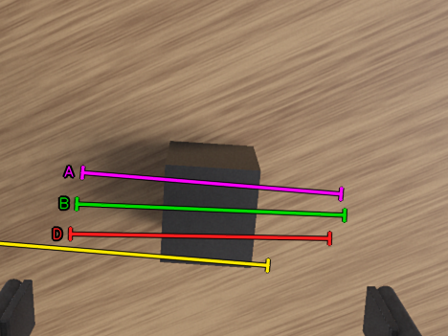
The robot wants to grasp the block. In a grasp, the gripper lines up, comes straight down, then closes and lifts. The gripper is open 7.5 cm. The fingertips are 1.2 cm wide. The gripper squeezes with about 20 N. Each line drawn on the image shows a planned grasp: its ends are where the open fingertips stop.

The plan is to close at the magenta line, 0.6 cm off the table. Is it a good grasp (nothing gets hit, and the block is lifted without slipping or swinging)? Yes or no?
Yes
